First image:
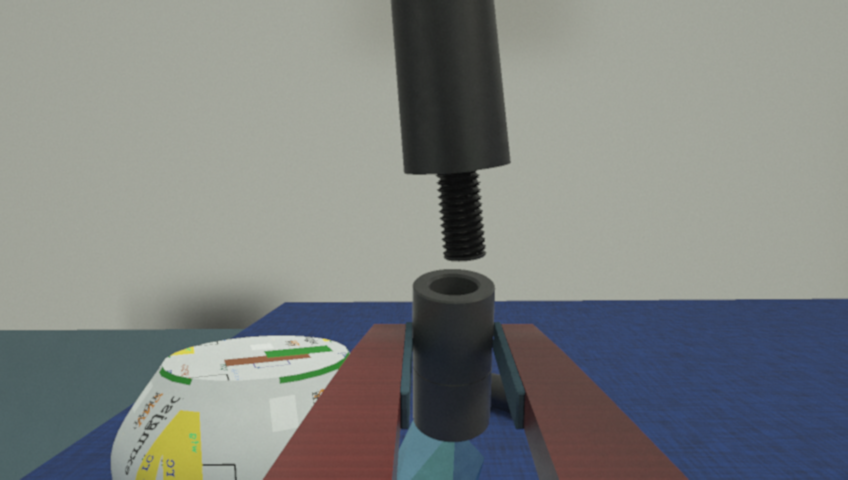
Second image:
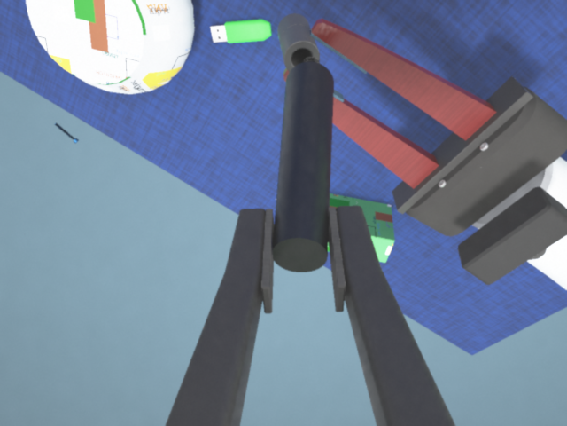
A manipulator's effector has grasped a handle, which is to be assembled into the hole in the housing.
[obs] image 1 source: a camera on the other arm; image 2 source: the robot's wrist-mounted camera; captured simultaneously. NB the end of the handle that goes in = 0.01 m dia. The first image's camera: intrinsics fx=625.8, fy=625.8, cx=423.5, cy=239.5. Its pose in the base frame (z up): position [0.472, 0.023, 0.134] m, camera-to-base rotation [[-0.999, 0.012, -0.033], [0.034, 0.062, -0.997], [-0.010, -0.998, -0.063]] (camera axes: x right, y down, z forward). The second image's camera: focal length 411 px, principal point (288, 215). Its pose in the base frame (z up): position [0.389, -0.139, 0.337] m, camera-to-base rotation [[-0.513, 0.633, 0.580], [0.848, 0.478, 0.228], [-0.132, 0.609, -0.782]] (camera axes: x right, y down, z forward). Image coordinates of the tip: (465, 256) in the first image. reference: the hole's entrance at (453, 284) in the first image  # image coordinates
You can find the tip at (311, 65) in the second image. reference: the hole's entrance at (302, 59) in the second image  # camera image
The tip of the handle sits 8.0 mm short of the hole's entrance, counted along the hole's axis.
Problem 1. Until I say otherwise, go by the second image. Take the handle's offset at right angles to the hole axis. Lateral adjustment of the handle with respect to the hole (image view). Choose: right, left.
Left
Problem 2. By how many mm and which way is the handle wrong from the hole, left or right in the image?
3.5 mm right
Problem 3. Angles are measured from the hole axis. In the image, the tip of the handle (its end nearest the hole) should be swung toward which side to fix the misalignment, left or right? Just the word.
left
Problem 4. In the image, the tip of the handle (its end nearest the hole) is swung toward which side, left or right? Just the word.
right
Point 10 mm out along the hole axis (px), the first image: (454, 244)
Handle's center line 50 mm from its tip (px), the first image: (444, 25)
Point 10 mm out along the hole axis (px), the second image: (304, 68)
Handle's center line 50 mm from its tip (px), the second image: (307, 119)
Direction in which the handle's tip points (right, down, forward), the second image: [0.07, -0.72, 0.69]
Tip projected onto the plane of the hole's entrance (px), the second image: (308, 58)
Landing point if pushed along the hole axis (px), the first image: (464, 289)
